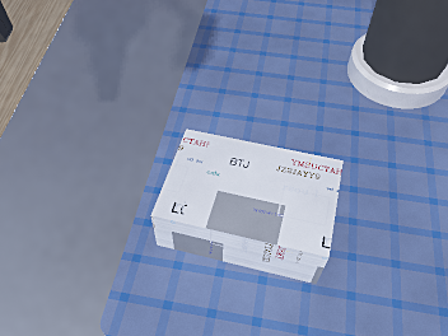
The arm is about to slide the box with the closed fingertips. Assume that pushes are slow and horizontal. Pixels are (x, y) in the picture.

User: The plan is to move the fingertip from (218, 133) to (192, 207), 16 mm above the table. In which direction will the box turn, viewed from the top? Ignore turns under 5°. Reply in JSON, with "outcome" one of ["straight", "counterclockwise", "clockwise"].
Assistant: {"outcome": "counterclockwise"}
